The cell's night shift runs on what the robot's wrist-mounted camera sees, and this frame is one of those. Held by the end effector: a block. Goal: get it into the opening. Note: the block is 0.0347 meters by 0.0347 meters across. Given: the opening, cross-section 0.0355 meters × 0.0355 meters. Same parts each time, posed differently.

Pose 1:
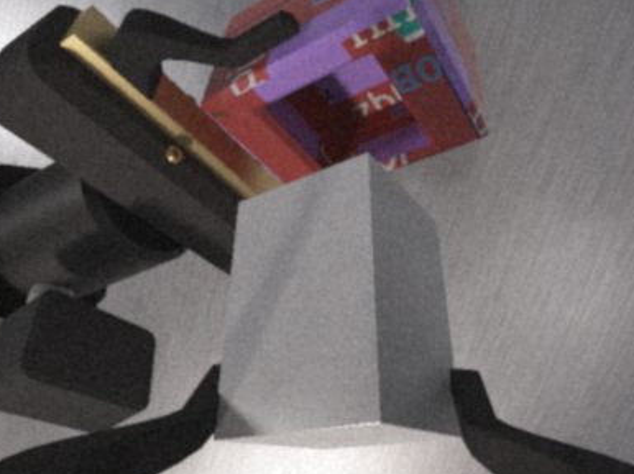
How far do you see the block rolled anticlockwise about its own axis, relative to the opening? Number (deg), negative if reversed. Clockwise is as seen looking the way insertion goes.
-0.1
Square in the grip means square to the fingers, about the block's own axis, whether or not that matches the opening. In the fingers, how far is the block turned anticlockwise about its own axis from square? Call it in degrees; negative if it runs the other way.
29.0
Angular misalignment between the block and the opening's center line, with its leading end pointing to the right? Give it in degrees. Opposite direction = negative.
-4.7
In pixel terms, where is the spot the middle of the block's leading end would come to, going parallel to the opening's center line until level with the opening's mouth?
(350, 121)
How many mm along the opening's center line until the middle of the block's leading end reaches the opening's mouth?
32.1 mm

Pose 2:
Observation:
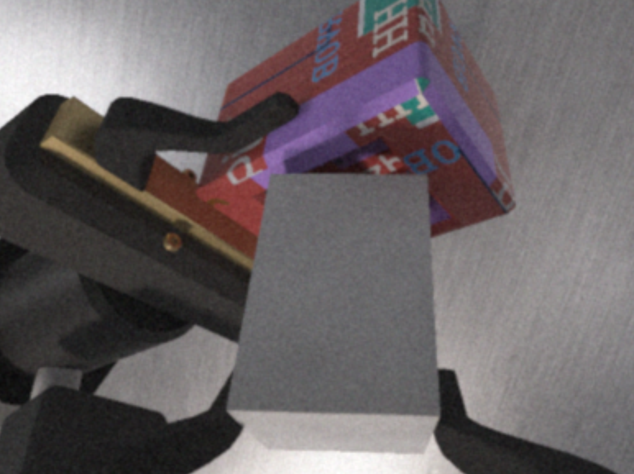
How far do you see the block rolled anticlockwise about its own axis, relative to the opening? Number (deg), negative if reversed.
-32.8
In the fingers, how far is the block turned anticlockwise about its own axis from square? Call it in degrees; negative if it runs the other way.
0.0
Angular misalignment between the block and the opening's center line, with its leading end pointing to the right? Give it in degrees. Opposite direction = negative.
0.0
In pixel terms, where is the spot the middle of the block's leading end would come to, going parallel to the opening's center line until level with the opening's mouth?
(352, 205)
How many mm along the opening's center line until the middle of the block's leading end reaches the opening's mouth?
4.4 mm

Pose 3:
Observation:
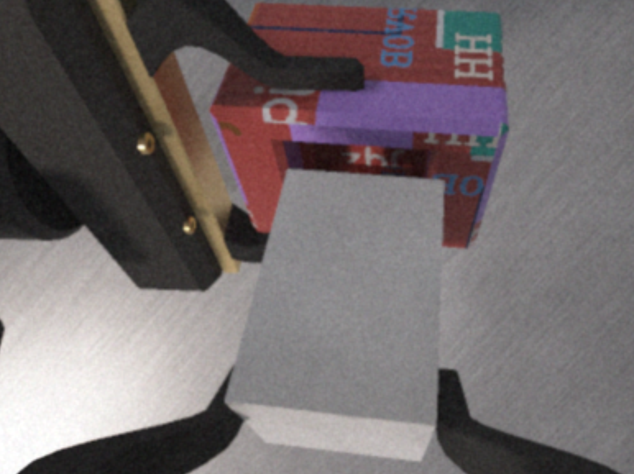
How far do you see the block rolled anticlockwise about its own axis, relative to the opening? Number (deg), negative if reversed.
0.0
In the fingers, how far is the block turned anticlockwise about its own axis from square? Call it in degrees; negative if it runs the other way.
0.0
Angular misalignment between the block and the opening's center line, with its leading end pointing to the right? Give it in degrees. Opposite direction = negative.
0.0
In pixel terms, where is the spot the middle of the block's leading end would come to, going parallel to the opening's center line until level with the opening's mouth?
(370, 191)
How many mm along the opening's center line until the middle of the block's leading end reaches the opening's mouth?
8.8 mm

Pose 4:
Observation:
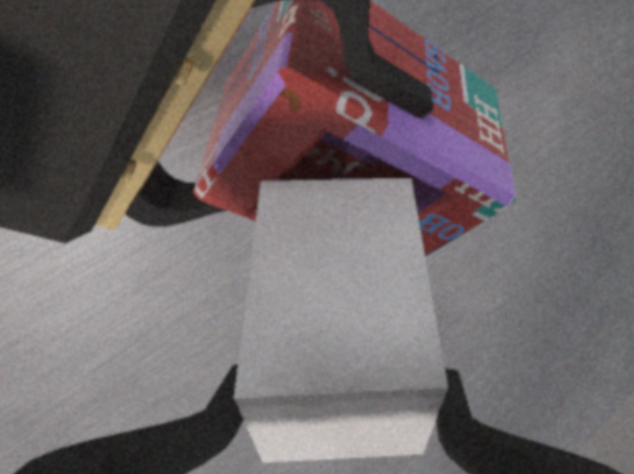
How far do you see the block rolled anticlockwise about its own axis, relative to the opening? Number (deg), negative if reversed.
34.2
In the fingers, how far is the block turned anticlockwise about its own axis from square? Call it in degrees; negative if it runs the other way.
-2.9
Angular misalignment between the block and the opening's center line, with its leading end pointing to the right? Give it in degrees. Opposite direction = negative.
-4.5
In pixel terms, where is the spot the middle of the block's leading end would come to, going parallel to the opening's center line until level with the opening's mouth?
(338, 215)
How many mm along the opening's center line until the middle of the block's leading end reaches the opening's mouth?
4.3 mm
